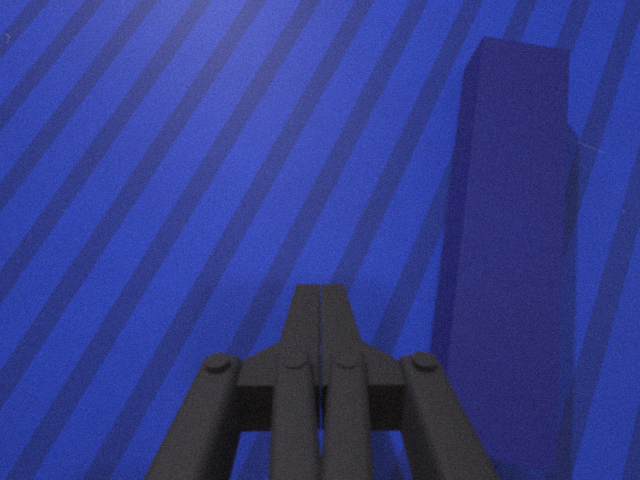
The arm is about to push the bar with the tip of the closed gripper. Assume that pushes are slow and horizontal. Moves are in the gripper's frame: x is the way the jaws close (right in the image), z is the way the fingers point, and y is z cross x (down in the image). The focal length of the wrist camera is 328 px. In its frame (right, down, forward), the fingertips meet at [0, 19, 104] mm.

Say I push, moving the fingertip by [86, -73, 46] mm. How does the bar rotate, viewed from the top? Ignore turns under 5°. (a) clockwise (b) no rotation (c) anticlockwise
a

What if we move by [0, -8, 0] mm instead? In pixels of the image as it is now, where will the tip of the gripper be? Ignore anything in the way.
[319, 276]

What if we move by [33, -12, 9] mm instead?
[417, 252]

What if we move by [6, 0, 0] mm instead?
[338, 300]
